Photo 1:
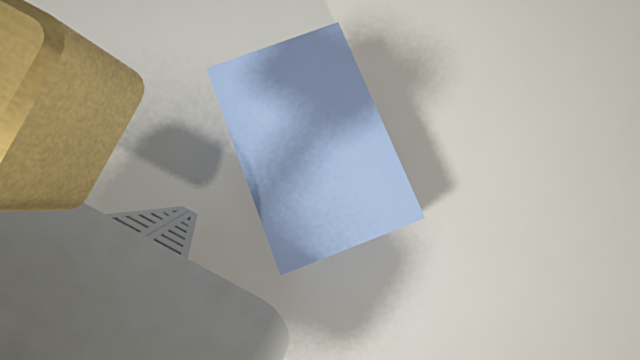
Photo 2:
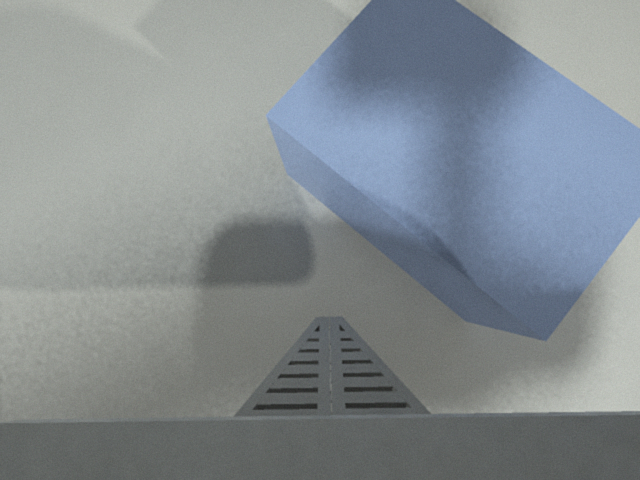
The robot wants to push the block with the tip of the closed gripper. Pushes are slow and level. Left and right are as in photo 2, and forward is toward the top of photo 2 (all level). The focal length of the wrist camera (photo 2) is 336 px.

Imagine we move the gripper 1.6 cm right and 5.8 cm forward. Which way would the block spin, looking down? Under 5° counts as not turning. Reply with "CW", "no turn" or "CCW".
CW

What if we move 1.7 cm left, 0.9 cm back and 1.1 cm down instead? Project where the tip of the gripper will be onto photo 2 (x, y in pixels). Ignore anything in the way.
[282, 348]

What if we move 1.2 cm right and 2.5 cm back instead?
[366, 405]

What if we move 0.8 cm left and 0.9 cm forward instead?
[306, 300]

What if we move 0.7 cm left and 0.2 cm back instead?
[309, 332]

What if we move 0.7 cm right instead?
[350, 325]
